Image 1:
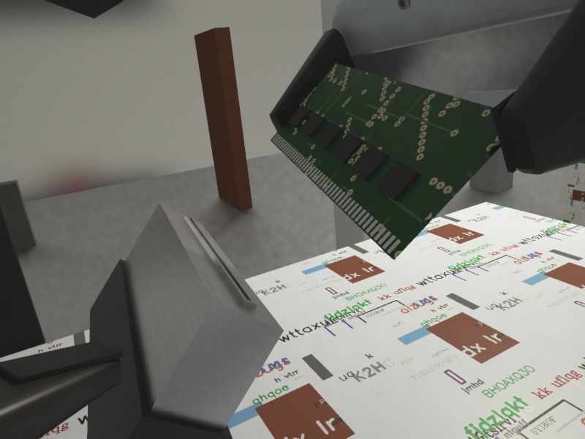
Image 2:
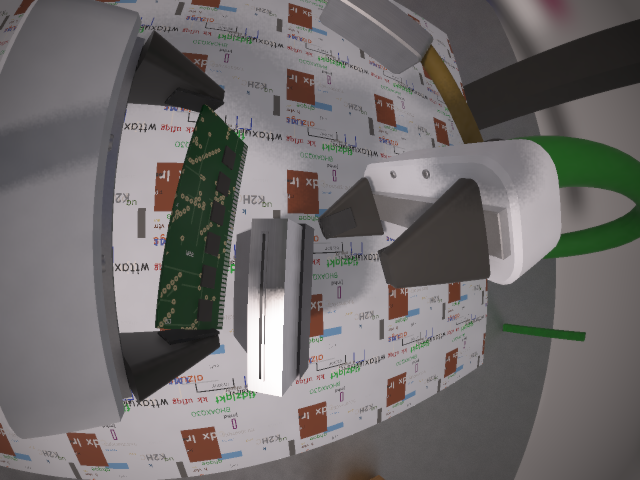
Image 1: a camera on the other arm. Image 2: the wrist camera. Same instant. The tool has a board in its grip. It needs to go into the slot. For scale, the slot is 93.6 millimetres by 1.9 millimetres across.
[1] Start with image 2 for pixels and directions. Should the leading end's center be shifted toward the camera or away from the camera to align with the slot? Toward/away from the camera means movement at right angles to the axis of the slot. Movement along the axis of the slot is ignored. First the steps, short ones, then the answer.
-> Image 2: leading end at (232, 230), slot at (260, 309)
Image 1: leading end at (313, 182), slot at (212, 249)
Let g be the gap along the axis, d the offset away from image 2's camera, and s the offset downward in image 2
s ≈ -43.3 mm
In image 2 it looks 0.5 mm out along the axis: 0.42 g + 0.87 d + 0.27 s = 0.5
In image 1 it looks 32.5 mm out along the axis: 0.98 g + 0.09 d + 0.16 s = 32.5
Solving: g = 40.8 mm, d = -5.7 mm
Final answer: away
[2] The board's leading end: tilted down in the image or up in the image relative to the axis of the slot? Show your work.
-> Leading end at (232, 230)
30 mm back along its center line: (190, 208)
If it were straight, that would be at (195, 220)
The difference has a component of 13.8 px up in the image
At about 2.52 px/mm, that's 13.8 / 2.52 = 5.5 mm
Its tail end leans asin(5.5 / 30) = 11° that way, so its leading end points down in the image
Final answer: down
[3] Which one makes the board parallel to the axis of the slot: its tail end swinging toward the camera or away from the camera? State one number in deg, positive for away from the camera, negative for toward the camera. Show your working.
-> Leading end at (232, 230)
30 mm back along its center line: (190, 208)
If it were straight, that would be at (195, 220)
The difference has a component of 5.9 px away from the camera
At about 2.03 px/mm, that's 5.9 / 2.03 = 2.9 mm
Its tail end leans asin(2.9 / 30) = 6° that way, so its leading end points toward the camera
Final answer: -6
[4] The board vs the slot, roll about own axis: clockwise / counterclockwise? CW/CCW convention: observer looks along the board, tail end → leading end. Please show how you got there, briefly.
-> Across its leading end, its midline runs from (221, 323) to (246, 150)
Matched to the slot, that would run from (219, 323) to (248, 150)
So it's rolled about 2° counterclockwise
Final answer: counterclockwise
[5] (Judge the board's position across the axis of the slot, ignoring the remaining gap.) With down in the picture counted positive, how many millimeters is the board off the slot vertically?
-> -43.3 mm
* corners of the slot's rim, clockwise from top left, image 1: (189, 218), (192, 220), (250, 298), (244, 296)
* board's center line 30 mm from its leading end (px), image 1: (380, 106)
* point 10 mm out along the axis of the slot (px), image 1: (225, 227)
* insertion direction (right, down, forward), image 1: [-0.51, 0.86, 0.03]
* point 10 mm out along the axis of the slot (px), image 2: (254, 311)
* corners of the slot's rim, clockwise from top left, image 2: (262, 236), (265, 236), (261, 376), (258, 376)
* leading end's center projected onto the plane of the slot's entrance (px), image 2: (264, 238)
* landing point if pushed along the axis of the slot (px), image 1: (245, 296)
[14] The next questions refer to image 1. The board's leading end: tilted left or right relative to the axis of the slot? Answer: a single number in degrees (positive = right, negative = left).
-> -10
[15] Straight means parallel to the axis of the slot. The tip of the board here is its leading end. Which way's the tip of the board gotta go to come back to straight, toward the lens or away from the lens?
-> Toward
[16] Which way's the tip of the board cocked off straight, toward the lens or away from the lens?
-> Away
